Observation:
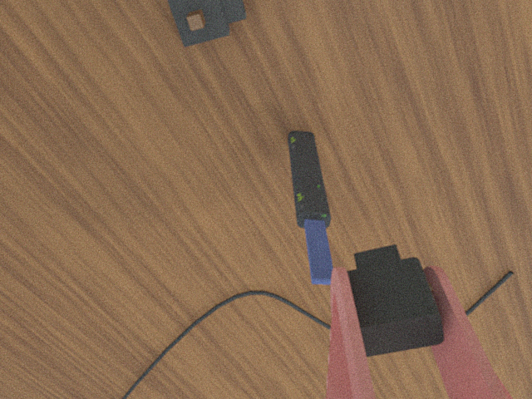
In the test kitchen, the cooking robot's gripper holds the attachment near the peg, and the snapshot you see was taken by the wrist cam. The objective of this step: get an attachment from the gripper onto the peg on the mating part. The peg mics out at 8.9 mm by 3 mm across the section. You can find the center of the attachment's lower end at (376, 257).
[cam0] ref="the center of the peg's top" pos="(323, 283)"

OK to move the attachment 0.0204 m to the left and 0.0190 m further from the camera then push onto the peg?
No. Swing the attachment's back end 2° to the right and 2° further from the camera, pivoting on its leading end. Roll it 24° clockwise, as seen from its back end. Then make that move, and guide it straight on.
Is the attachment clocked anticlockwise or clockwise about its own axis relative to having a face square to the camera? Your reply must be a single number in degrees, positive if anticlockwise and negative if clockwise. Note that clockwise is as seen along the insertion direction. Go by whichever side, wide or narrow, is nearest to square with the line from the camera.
0
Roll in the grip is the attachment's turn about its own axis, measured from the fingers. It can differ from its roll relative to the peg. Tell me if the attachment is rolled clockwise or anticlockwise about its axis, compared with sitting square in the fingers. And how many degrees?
18° anticlockwise
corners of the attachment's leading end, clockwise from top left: (353, 252), (396, 243), (399, 261), (358, 270)
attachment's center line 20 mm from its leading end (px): (387, 301)
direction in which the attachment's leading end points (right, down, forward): [0.03, -0.57, 0.82]
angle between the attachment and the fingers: 3°
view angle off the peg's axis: 47°
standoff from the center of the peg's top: 0.0111 m
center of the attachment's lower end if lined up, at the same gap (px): (327, 305)
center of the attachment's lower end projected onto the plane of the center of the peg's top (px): (370, 235)
